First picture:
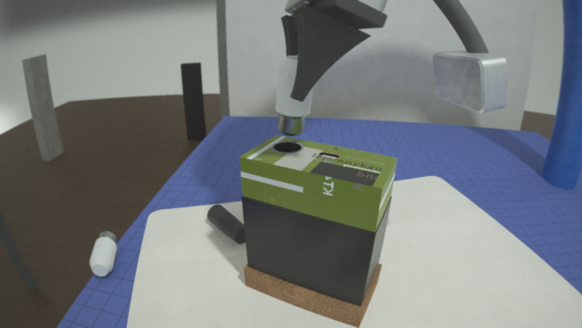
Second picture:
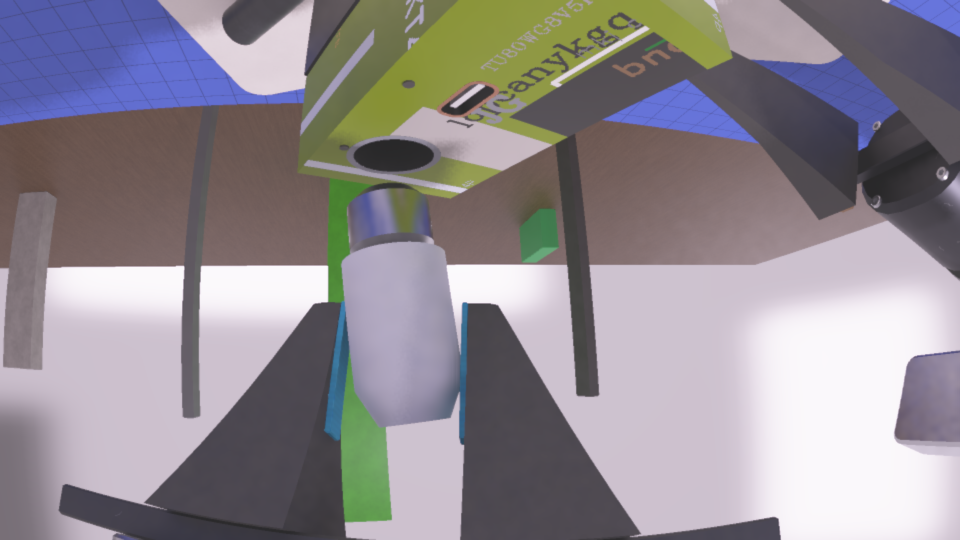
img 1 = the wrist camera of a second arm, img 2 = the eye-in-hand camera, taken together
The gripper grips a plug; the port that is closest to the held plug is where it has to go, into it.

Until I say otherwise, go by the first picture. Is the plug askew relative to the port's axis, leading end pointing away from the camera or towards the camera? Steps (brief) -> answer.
If it were straight, the plug would be seen about 71° from end-on
It's seen about 66° from end-on
Its rear end leans 71 - 66 = 5° towards the camera, so its leading end points away from the camera
=> away
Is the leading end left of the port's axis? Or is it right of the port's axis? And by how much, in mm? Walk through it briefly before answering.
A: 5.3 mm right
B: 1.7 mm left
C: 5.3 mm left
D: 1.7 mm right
Leading end at [290, 131], port at [287, 147]
Gap along the axis ≈ 9.5 mm
Pushed straight in, it lands at [290, 146]
Its miss has a component of 2.8 px right
Scale that way ≈ 1.63 px/mm
Offset = 2.8 / 1.63 = 1.7 mm
=> D
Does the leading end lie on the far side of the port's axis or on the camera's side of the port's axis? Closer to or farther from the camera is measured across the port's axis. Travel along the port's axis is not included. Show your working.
The first picture: leading end at [290, 131], port at [287, 147]
The second picture: leading end at [386, 195], port at [393, 156]
Let g be the gap along the axis, d the offset away from the first picture's camera, and s the offset to the right in the first picture
s ≈ 1.7 mm
In the first picture it looks 9.3 mm out along the axis: 0.93 g + 0.37 d = 9.3
In the second picture it looks -1.4 mm across the axis (right is positive): -1.0 d - 0.01 s = -1.4
Solving: g = 9.4 mm, d = 1.4 mm
=> far side
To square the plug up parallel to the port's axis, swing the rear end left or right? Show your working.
Leading end at [290, 131]
20 mm back along its center line: [293, 100]
If it were straight, that would be at [290, 99]
The difference has a component of 3.2 px right
At about 1.72 px/mm, that's 3.2 / 1.72 = 1.9 mm
Its rear end leans asin(1.9 / 20) = 5° that way, so its leading end points left
=> left
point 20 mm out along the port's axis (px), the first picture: [287, 115]
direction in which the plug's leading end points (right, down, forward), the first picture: [-0.10, 0.86, 0.50]
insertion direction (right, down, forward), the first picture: [0.00, 0.91, 0.42]
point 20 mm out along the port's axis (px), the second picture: [393, 247]
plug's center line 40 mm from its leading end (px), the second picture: [410, 394]
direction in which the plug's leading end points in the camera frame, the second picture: [-0.16, -0.95, 0.26]
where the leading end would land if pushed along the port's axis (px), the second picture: [387, 153]
